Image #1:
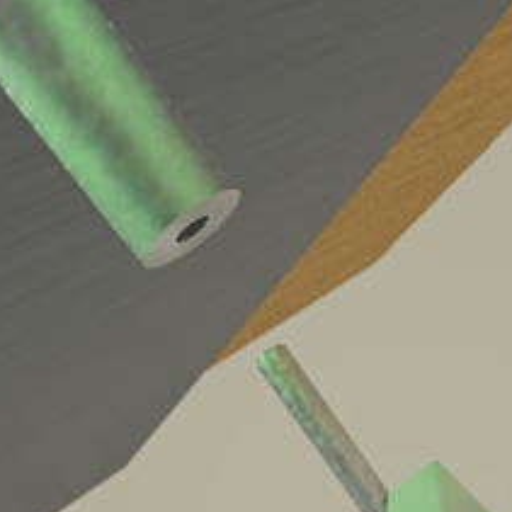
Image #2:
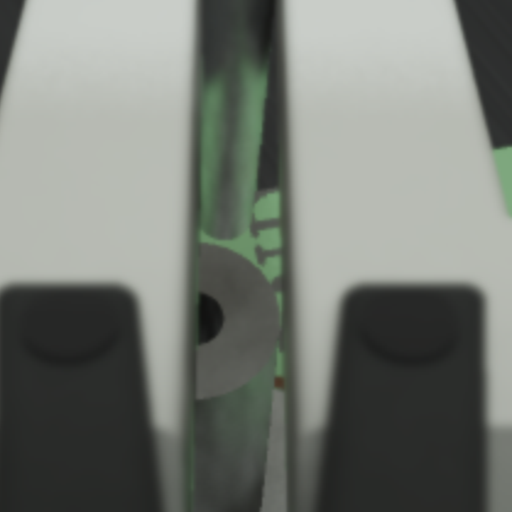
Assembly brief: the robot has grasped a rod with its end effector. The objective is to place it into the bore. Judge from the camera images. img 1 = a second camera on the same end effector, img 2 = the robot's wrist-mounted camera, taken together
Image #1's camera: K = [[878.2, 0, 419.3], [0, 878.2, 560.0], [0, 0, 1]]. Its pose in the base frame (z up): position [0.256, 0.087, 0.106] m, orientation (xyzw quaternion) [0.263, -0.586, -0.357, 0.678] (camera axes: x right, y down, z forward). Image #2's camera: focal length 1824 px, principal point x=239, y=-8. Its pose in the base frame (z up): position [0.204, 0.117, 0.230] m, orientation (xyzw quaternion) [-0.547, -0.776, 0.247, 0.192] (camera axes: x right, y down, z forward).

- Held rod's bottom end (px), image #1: x=269, y=352
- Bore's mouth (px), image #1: x=192, y=229
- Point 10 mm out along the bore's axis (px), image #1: x=240, y=291
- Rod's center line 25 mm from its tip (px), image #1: x=373, y=500
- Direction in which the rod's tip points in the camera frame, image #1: [-0.58, -0.81, -0.08]
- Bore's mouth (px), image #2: x=194, y=318
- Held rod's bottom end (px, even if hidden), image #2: x=223, y=215
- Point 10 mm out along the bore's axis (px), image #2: x=195, y=268
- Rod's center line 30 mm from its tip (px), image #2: x=235, y=48
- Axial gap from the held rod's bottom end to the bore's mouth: 18.5 mm
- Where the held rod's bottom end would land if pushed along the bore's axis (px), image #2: x=219, y=313
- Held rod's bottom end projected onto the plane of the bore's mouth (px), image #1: x=182, y=241
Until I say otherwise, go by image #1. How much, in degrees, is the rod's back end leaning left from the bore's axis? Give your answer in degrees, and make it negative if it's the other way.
3
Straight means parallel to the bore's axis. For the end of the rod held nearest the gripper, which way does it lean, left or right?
left
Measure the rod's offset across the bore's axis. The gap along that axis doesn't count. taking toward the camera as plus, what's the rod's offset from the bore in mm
-1.4 mm
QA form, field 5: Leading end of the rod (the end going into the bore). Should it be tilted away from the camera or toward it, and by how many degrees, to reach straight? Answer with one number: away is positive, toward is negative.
-5°
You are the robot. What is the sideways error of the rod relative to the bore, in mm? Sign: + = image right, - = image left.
-2.0 mm
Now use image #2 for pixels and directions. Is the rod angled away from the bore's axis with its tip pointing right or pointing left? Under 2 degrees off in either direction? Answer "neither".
neither
